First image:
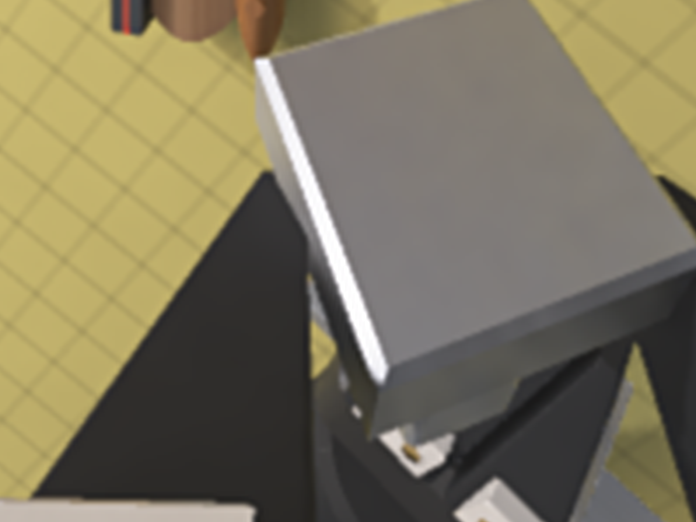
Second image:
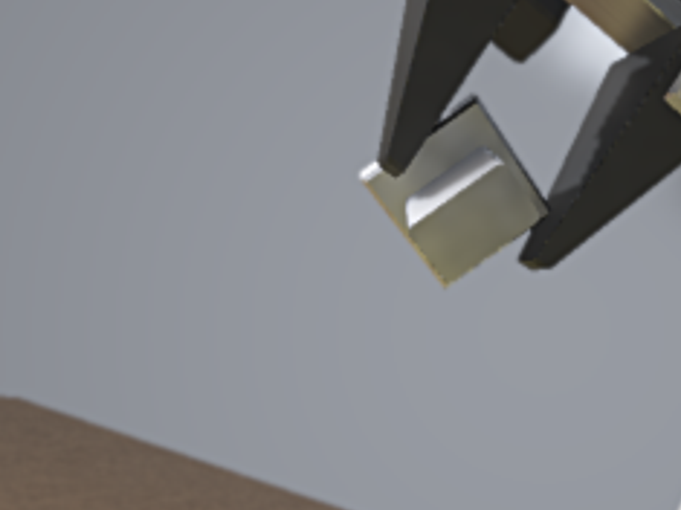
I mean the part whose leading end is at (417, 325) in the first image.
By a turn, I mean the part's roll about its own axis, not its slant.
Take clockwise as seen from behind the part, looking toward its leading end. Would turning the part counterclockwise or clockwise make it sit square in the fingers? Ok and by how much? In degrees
20° clockwise
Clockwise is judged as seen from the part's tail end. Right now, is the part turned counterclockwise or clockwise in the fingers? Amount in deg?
20° counterclockwise
